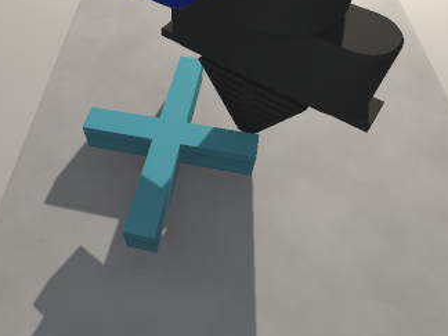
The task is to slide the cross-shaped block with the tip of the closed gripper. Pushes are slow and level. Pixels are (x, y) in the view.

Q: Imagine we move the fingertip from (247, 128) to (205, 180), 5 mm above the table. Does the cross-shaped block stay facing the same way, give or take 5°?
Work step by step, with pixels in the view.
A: In the view, it goes mostly down.
The center of mass is at (170, 140). Projected to the push's height, it's at (170, 145).
The push's line passes right of the center of mass.
Pushing down, right of the center of mass, turns it clockwise.
Answer: No
